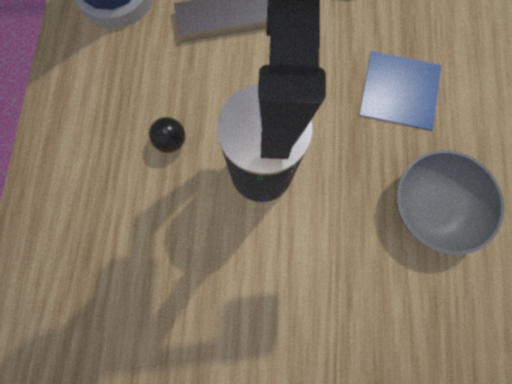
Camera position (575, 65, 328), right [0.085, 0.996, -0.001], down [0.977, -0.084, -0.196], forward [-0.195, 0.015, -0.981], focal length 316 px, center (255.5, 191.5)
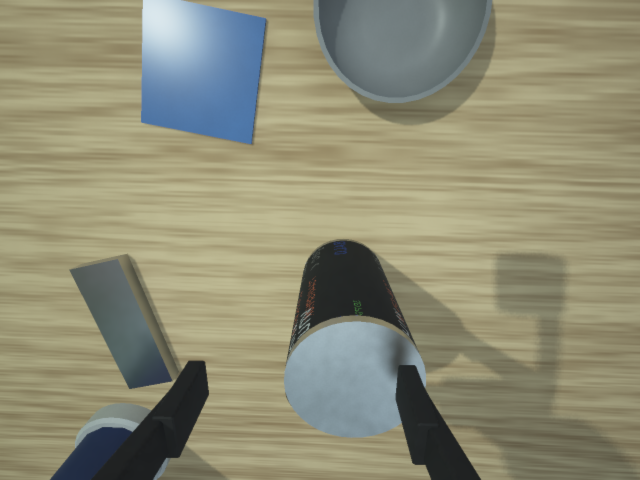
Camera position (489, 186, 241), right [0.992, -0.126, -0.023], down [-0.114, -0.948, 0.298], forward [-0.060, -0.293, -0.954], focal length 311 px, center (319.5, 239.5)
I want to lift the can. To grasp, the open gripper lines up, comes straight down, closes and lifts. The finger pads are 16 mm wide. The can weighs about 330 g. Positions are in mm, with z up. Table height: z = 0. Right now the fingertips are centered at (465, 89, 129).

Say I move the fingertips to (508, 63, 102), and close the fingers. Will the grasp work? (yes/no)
no
